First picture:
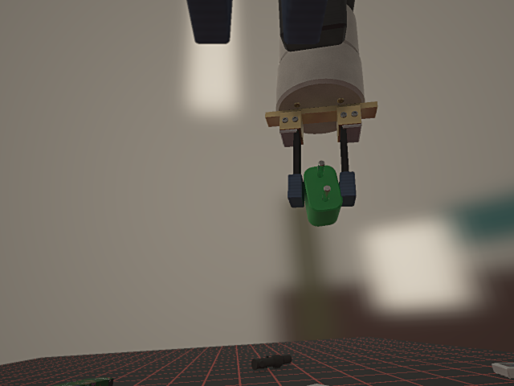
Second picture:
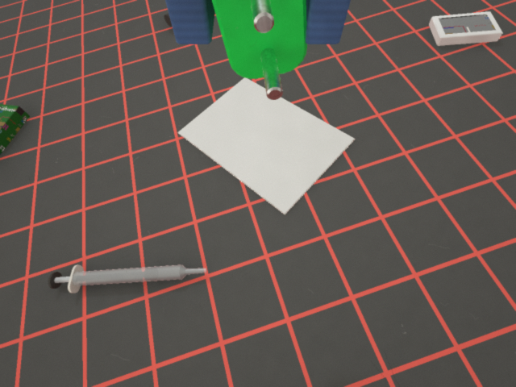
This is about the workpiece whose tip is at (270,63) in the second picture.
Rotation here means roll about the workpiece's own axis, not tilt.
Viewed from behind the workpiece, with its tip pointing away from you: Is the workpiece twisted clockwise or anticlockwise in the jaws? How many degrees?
clockwise, 10°

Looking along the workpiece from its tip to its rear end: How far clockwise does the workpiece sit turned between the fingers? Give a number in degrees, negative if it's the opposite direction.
-10
